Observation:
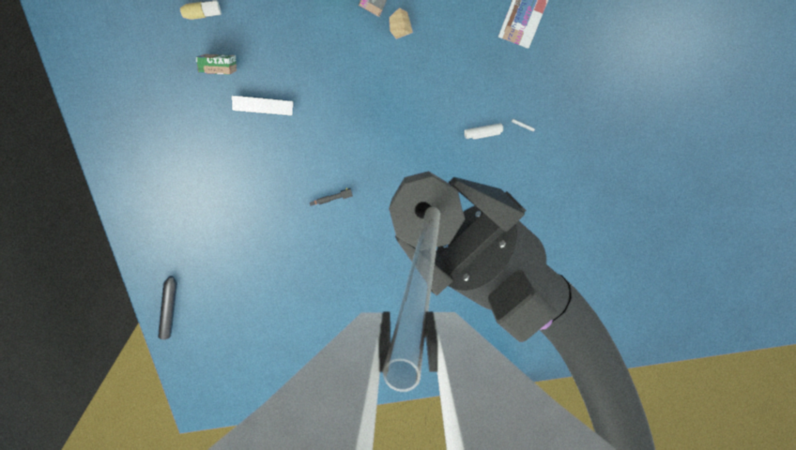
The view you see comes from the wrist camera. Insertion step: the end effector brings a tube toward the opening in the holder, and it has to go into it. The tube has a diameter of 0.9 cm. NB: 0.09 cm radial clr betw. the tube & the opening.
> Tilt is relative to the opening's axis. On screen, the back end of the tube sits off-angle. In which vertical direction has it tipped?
Down
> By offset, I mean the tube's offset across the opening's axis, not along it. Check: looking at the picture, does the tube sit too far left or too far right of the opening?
Too far right
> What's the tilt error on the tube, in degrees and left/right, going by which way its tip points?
5.8° right
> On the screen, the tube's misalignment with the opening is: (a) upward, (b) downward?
(b) downward
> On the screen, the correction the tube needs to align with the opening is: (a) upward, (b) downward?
(a) upward
